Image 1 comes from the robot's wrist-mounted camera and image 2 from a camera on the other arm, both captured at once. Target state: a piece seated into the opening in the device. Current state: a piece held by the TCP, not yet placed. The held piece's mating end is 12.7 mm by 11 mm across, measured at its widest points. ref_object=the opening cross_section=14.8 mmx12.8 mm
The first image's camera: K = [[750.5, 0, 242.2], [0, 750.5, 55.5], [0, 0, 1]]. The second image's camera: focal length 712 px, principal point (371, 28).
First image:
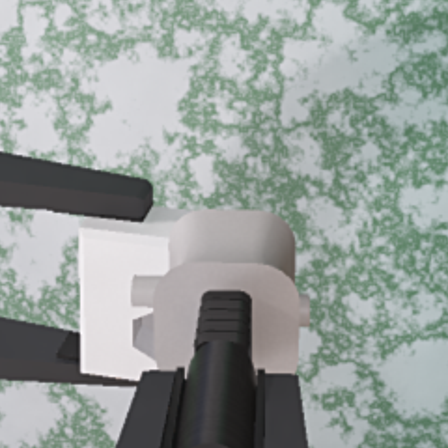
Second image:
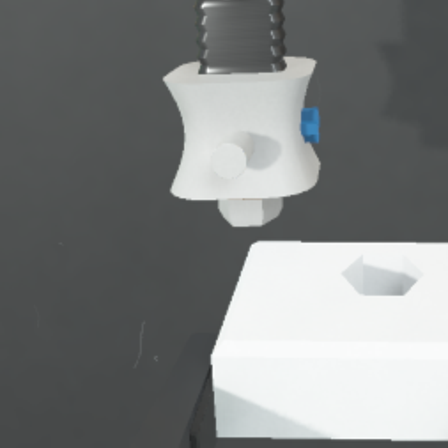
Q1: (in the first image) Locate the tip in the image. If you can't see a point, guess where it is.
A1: (233, 249)
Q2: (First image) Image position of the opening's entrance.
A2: (158, 336)
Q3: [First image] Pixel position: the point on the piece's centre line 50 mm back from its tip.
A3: (219, 406)
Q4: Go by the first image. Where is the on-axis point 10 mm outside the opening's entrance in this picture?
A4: (147, 364)
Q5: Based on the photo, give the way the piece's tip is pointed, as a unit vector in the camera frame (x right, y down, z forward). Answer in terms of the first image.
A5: [0.03, -0.25, 0.97]
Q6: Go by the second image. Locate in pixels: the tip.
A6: (251, 216)
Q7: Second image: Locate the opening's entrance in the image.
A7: (382, 273)
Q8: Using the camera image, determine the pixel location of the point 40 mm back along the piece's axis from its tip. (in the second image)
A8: (240, 18)
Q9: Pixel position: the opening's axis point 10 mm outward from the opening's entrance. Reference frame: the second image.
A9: (382, 222)
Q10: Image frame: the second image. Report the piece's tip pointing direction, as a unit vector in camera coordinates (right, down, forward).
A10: [0.03, 0.99, 0.12]
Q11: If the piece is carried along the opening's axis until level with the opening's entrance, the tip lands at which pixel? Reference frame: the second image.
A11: (251, 223)
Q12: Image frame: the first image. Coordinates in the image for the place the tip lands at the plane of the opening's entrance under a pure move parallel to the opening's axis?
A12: (234, 245)
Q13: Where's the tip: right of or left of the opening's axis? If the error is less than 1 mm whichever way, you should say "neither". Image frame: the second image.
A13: Left
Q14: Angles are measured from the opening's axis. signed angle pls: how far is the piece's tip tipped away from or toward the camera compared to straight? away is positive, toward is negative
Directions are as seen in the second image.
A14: -6°
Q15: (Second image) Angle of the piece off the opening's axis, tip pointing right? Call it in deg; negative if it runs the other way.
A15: 1
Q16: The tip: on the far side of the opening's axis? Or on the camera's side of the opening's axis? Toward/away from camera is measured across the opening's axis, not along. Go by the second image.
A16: Far side
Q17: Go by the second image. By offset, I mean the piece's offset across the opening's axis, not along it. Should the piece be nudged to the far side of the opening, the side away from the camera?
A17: No
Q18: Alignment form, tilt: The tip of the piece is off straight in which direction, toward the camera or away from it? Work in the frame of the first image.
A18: The tip is off straight by 3° away from the camera.
